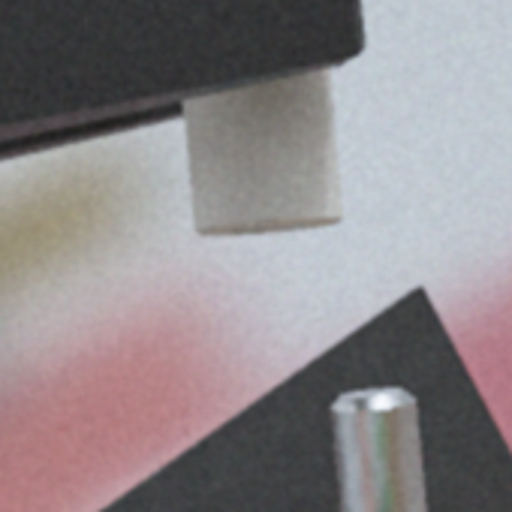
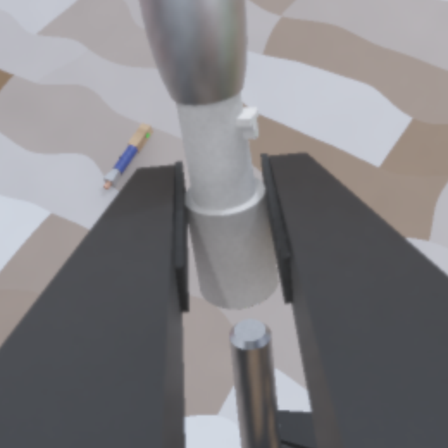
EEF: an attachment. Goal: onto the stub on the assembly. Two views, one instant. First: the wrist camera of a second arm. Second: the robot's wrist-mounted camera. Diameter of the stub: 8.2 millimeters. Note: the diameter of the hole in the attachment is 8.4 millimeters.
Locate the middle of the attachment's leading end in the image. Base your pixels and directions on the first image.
(269, 228)
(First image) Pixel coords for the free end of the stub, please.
(372, 393)
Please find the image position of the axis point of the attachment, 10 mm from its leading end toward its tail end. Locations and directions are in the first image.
(259, 121)
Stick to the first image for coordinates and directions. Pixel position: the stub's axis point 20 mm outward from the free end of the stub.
(352, 185)
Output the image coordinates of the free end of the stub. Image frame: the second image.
(249, 329)
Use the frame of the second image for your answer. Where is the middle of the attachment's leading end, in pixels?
(239, 284)
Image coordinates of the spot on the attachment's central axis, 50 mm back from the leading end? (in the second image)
(195, 18)
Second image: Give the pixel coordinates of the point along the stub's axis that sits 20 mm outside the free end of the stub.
(240, 240)
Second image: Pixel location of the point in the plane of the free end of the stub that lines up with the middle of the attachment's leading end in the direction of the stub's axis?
(247, 361)
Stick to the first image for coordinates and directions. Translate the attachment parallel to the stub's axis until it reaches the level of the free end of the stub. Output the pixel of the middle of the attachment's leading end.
(287, 404)
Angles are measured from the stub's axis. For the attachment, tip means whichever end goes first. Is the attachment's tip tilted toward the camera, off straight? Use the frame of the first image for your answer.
Yes.
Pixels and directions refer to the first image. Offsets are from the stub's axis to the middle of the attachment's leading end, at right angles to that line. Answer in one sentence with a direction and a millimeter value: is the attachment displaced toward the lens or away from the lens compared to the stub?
It is displaced 2 mm toward the lens.
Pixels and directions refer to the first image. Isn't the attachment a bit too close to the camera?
Yes
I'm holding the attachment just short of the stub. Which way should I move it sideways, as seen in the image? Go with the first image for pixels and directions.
Right.
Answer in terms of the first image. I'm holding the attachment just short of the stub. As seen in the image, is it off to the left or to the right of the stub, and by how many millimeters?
To the left, 8 mm
